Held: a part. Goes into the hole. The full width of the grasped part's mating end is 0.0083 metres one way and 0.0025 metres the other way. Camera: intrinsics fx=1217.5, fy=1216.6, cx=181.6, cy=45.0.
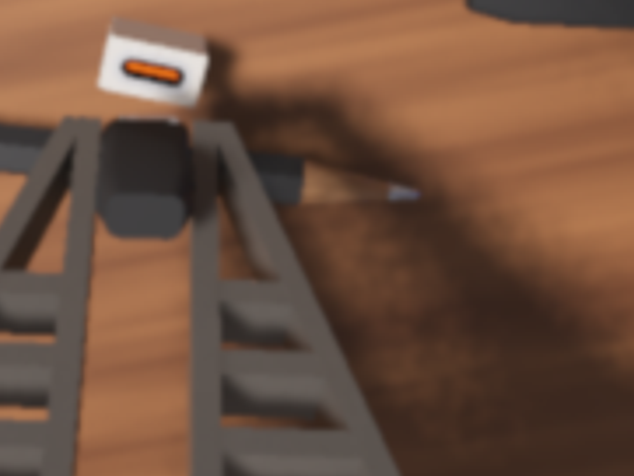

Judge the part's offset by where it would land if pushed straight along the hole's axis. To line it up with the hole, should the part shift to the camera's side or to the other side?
the camera's side
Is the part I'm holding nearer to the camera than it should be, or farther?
It's farther than it should be.
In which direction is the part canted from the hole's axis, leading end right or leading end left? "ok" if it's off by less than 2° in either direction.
ok
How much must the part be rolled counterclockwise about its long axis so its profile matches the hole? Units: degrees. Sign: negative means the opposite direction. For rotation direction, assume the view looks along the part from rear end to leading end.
-10
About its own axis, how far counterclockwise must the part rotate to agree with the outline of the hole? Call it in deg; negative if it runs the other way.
-10
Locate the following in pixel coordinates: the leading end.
[146, 125]
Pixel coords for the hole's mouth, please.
[152, 72]
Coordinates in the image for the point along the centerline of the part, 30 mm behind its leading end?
[144, 216]
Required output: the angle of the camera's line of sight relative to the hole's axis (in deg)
17°
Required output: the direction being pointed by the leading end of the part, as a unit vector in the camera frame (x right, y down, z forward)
[-0.02, -0.24, 0.97]
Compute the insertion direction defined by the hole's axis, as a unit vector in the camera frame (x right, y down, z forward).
[-0.02, -0.27, 0.96]
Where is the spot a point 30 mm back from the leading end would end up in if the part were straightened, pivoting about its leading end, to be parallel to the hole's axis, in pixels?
[143, 226]
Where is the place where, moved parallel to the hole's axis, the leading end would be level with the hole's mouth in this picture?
[147, 96]
